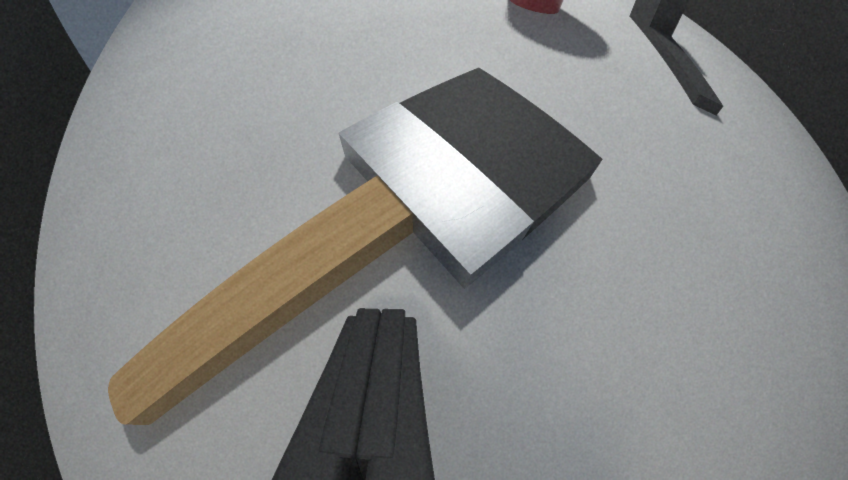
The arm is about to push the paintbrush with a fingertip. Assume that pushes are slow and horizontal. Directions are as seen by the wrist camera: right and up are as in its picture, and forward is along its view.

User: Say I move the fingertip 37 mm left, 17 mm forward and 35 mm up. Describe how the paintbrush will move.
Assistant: It slides, and turns clockwise by about 25° (seen from above).
